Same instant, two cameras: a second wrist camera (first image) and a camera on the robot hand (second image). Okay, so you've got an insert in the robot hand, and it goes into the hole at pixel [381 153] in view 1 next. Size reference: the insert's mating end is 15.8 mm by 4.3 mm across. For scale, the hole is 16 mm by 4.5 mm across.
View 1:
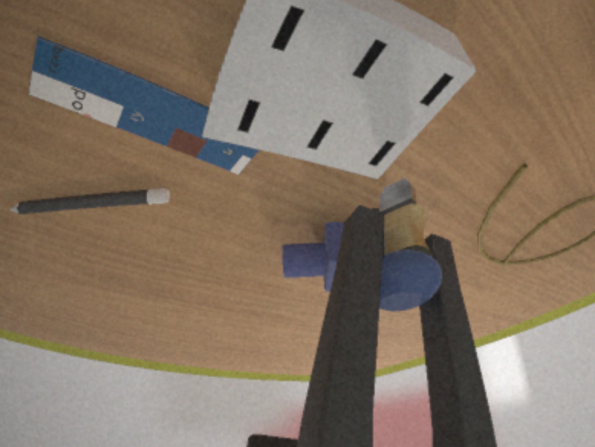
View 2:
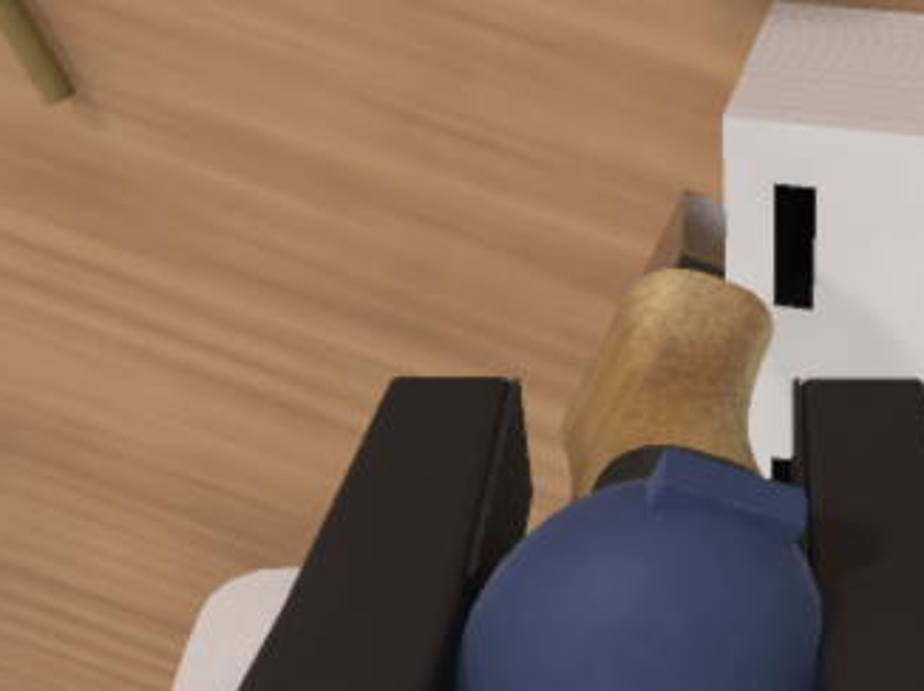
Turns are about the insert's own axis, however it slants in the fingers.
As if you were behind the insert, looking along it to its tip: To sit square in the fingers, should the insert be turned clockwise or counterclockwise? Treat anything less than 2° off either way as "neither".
counterclockwise
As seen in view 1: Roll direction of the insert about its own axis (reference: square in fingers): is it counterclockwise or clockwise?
clockwise
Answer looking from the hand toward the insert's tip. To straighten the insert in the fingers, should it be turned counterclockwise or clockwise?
counterclockwise
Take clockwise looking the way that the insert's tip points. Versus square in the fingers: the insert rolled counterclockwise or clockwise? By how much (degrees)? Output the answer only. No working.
clockwise, 24°
